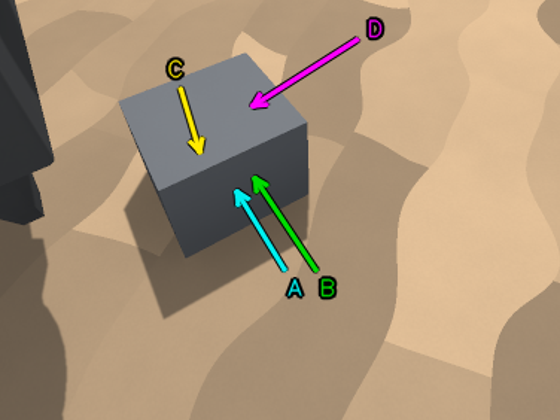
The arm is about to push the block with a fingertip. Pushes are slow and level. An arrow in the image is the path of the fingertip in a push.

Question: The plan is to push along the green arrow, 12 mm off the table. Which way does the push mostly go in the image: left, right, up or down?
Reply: up

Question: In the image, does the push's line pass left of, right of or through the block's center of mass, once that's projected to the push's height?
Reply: Right of it

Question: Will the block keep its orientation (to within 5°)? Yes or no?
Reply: No
